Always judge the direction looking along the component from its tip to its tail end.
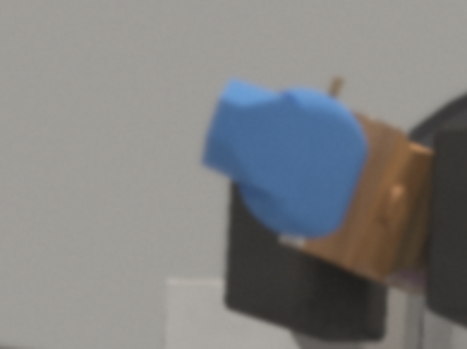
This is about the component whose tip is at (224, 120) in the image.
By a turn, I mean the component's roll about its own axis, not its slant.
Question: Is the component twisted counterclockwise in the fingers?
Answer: No
